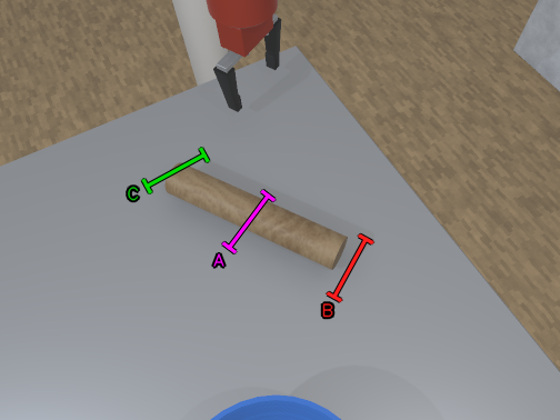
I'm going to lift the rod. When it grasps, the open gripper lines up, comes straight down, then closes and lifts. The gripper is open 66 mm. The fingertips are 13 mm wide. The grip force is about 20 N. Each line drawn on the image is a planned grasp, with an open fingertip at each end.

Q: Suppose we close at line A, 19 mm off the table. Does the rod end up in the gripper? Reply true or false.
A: true
